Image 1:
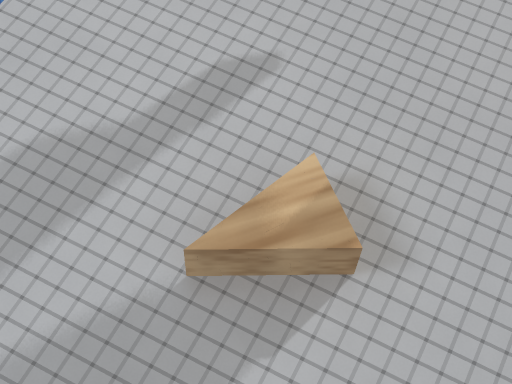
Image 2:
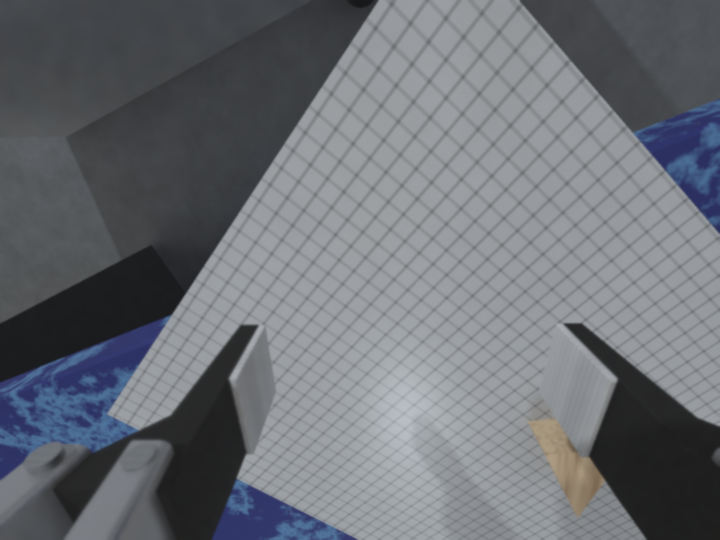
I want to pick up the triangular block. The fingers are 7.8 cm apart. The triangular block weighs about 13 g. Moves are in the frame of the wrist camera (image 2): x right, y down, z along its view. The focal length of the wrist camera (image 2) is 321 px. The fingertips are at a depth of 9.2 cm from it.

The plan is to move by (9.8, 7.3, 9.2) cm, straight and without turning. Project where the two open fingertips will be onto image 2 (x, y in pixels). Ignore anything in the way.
(485, 442) and (624, 443)

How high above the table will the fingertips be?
0.0 cm

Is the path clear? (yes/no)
no

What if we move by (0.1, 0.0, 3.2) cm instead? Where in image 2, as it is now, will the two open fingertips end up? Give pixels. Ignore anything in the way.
(298, 336) and (501, 335)
